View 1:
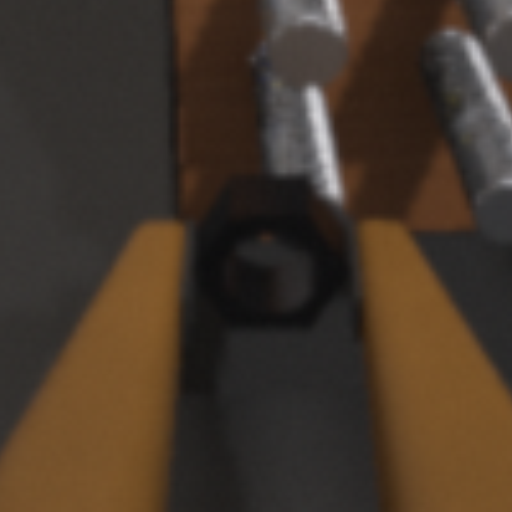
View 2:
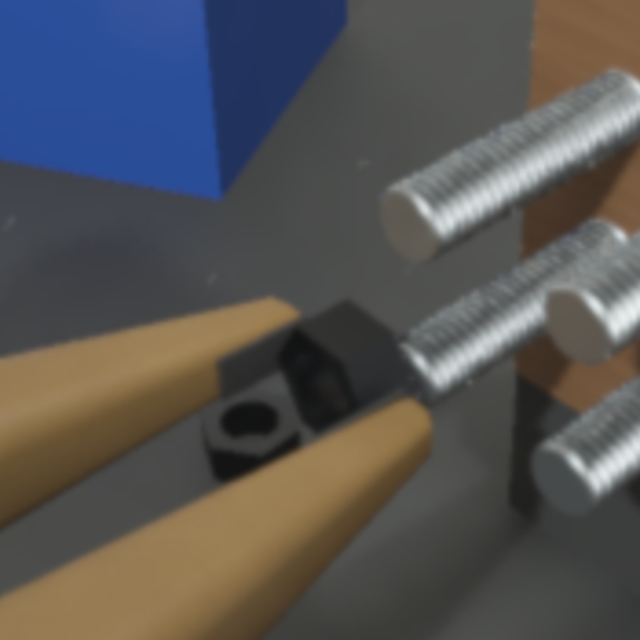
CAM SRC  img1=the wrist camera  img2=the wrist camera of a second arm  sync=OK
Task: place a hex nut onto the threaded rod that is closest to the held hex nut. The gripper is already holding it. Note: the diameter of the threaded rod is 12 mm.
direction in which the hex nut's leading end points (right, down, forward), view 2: [0.74, -0.42, 0.52]
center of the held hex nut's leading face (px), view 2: [373, 364]
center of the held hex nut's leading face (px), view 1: [270, 228]
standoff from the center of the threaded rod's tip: 1 mm
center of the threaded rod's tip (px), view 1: [307, 222]
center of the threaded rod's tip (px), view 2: [406, 378]
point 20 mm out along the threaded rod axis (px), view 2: [306, 442]
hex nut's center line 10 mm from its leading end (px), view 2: [322, 392]
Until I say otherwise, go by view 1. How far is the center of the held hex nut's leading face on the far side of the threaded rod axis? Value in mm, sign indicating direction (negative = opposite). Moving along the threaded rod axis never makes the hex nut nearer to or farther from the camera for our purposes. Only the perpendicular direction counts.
-1
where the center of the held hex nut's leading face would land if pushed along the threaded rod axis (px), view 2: [380, 360]
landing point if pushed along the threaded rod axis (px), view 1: [269, 222]
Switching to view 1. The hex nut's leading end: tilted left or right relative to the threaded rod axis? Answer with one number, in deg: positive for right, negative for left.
+3
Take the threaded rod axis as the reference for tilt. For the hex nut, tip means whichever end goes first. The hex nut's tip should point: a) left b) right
a
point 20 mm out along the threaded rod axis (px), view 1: [321, 316]
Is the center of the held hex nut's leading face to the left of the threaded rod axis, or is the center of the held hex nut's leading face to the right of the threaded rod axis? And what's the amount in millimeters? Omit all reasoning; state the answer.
6 mm left
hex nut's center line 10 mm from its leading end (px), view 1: [270, 273]
